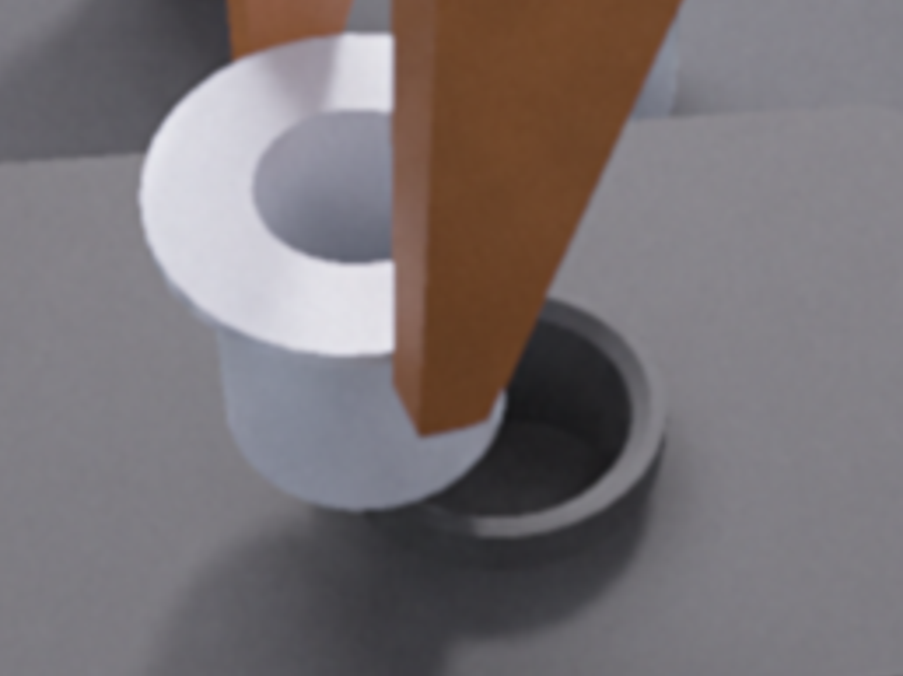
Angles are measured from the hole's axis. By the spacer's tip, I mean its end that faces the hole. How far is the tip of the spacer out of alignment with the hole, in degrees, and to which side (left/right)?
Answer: 2 degrees, left
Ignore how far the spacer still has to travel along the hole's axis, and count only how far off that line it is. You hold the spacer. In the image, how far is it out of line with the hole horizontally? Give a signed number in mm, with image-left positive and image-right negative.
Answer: +13 mm
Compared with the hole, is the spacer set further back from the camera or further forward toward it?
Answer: Further forward
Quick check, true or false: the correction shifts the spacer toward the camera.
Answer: False
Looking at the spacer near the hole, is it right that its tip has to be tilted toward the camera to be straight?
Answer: Yes
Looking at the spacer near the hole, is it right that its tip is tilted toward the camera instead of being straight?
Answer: No
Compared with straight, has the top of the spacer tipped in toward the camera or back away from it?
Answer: It has tipped 5 degrees in toward the camera.
